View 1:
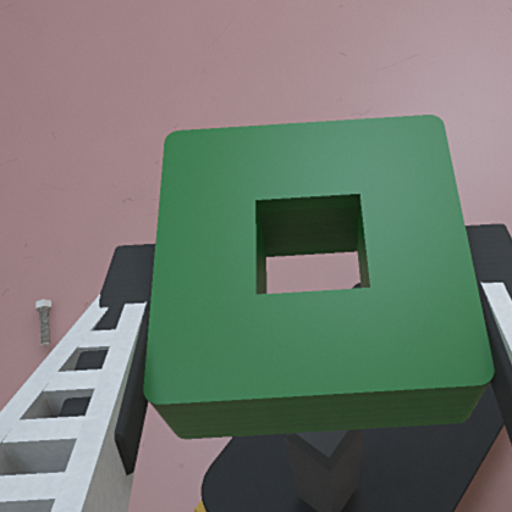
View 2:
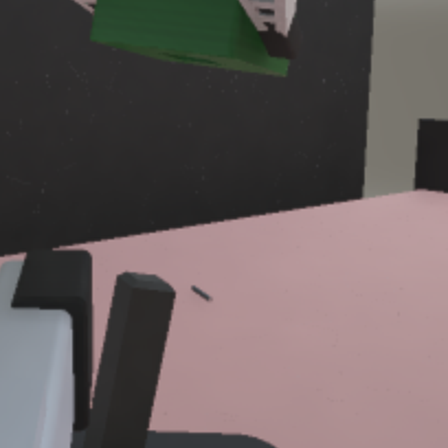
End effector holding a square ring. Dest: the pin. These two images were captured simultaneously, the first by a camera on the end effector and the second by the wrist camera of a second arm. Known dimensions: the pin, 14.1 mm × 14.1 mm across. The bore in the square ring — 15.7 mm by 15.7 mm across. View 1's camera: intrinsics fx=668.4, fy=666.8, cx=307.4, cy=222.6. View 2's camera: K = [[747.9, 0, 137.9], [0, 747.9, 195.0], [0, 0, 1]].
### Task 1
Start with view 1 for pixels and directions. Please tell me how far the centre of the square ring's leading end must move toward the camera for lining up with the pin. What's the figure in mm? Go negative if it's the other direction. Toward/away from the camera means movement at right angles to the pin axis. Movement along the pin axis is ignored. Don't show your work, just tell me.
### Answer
+1
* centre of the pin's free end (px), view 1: [324, 428]
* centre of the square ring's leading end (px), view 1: [314, 295]
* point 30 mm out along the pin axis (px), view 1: [321, 382]
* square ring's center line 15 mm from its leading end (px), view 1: [311, 251]
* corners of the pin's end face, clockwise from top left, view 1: [319, 401], [352, 424], [328, 457], [295, 433]
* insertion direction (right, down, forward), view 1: [0.04, 0.57, 0.82]
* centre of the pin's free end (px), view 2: [147, 277]
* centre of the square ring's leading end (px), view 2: [191, 59]
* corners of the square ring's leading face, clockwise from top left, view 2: [86, 39], [231, 58], [287, 77], [160, 59]
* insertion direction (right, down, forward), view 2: [-0.19, 0.98, 0.08]
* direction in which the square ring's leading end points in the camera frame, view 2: [-0.16, 0.98, 0.13]
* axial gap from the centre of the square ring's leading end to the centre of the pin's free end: 66 mm
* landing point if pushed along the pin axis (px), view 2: [147, 276]
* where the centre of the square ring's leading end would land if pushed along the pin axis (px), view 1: [322, 425]
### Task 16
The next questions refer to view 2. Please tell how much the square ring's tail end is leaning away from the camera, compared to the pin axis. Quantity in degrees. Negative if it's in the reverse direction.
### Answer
-2.7
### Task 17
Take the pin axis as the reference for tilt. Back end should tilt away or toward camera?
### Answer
away
